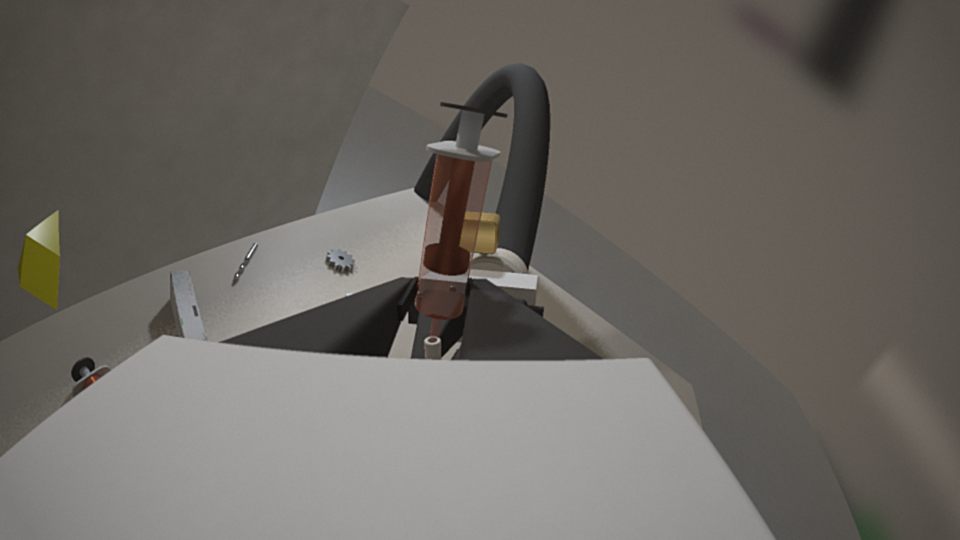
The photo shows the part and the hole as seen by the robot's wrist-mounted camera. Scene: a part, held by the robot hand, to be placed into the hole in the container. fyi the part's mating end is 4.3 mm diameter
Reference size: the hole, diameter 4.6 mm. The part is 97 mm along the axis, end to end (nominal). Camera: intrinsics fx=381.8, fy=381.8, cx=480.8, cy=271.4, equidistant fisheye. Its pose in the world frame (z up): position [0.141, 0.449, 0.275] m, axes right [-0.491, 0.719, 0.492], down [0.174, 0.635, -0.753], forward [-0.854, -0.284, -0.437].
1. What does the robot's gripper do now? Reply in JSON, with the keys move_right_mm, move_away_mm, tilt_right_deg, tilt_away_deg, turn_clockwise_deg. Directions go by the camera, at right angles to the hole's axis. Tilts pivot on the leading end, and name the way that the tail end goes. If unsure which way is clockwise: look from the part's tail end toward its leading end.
{"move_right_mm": -0.6, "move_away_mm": 3.3, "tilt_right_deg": -9, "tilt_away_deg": 3, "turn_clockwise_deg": 0}
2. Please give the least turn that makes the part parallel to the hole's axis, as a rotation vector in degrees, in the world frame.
[9, 3, 0]
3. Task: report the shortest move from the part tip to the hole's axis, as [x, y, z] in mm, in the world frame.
[-2.2, -2.3, -0.9]
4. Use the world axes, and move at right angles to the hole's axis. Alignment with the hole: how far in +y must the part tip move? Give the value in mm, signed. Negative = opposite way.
-2
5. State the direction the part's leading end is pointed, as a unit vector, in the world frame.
[-0.10, 0.32, -0.94]
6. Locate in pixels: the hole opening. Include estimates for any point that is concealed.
(432, 340)
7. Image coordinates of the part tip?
(433, 338)
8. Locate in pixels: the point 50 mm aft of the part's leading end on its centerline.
(451, 231)
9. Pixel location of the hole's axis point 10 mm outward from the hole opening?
(431, 321)
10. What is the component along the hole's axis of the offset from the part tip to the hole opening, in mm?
3 mm
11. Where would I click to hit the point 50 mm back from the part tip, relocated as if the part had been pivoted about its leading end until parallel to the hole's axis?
(430, 228)
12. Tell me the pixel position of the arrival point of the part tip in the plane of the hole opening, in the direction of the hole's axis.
(433, 344)
